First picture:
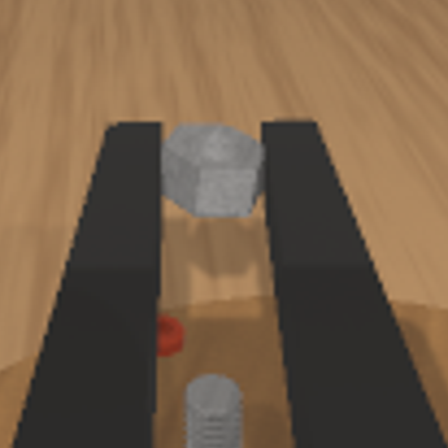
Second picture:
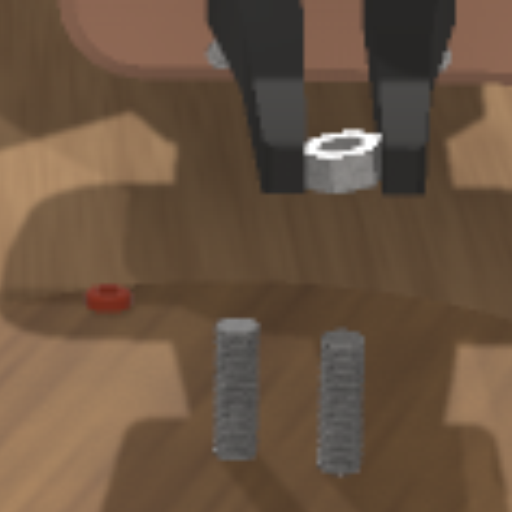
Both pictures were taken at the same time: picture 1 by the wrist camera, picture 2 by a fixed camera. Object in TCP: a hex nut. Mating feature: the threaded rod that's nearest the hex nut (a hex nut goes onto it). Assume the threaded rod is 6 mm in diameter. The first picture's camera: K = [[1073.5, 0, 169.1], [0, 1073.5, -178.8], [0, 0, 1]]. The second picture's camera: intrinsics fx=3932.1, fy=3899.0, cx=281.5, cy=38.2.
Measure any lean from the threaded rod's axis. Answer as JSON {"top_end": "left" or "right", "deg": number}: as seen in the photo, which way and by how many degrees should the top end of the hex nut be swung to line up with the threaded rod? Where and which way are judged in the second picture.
{"top_end": "right", "deg": 9}

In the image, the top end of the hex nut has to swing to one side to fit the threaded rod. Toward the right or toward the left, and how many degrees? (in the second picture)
Toward the right, 9°
